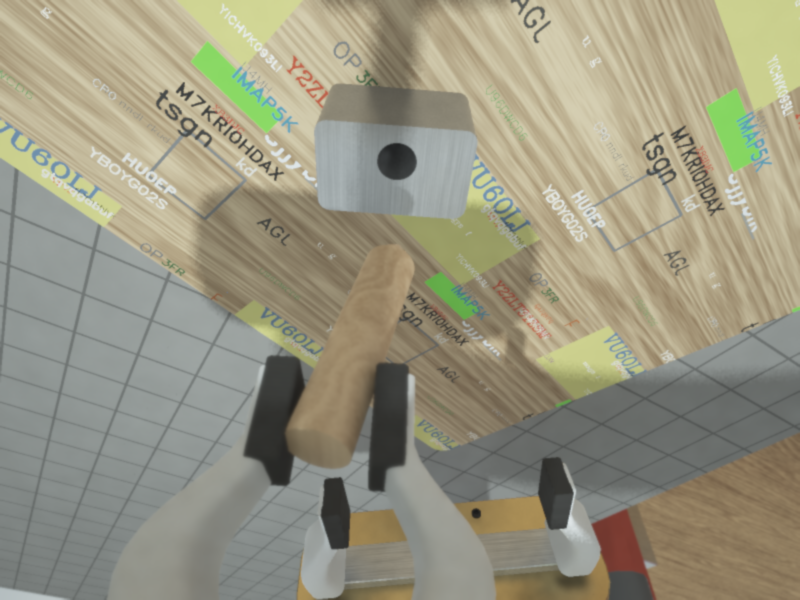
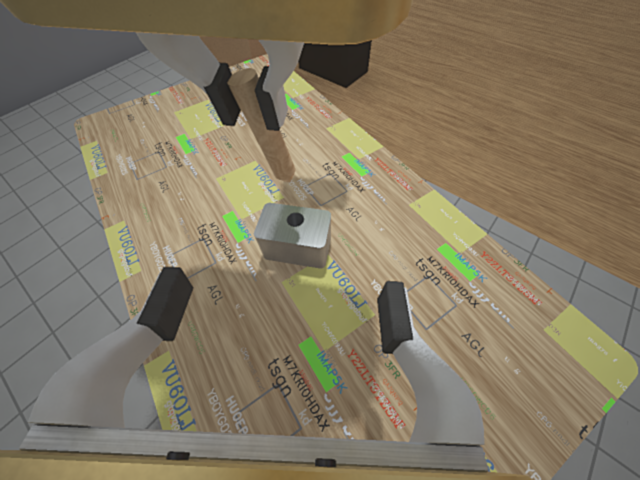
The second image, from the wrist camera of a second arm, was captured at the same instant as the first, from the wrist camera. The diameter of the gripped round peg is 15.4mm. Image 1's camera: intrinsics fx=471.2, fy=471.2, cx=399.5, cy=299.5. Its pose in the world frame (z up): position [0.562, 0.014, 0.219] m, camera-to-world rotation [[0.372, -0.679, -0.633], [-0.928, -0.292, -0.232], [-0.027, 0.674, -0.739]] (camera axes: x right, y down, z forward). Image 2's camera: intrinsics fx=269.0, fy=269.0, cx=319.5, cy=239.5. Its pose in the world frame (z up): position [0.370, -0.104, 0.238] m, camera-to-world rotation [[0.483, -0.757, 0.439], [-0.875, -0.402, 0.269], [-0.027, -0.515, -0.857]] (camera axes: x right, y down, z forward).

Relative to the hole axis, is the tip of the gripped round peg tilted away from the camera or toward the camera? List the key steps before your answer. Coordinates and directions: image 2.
Tip at (289,181)
50 mm back along its center line: (260,119)
If it were straight, that would be at (278,118)
The difference has a component of 3.3 px away from the camera
At about 1.1 px/mm, that's 3.3 / 1.1 = 3.0 mm
Its tail end leans asin(3.0 / 50) = 3° that way, so its tip points toward the camera
Final answer: toward
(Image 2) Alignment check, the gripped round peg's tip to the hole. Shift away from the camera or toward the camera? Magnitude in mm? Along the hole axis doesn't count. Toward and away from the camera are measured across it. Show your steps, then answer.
Image 2: tip at (289,181), hole at (295,219)
Image 1: tip at (397,248), hole at (397,162)
Let g be the gap along the axis, d the offset away from image 2's camera, and s the offset to the right in image 2
s ≈ 0.5 mm
In image 2 it looks 27.8 mm out along the axis: 0.59 g + 0.81 d = 27.8
In image 1 it looks 26.6 mm out along the axis: 0.44 g - 0.83 d - 0.34 s = 26.6
Solving: g = 52.9 mm, d = -4.2 mm
Final answer: away, 4.2 mm
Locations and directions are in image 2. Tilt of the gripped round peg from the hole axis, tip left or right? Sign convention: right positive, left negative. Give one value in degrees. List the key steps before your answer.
Tip at (289,181)
50 mm back along its center line: (260,119)
If it were straight, that would be at (278,118)
The difference has a component of 17.1 px left
At about 1.79 px/mm, that's 17.1 / 1.79 = 9.6 mm
Its tail end leans asin(9.6 / 50) = 11° that way, so its tip points right
Final answer: +11
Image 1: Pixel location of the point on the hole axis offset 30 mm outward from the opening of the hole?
(394,200)
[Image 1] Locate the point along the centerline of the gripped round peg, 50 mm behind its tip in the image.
(350,365)
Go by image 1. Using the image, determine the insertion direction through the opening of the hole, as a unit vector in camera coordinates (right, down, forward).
[0.03, -0.67, 0.74]
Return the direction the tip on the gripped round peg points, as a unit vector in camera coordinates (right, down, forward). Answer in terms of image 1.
[0.23, -0.66, 0.72]
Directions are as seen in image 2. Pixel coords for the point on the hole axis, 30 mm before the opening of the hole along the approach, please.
(291,197)
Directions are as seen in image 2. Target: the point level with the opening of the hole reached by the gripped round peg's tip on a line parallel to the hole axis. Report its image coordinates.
(296,223)
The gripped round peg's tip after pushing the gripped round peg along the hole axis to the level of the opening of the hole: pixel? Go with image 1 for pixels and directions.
(401,170)
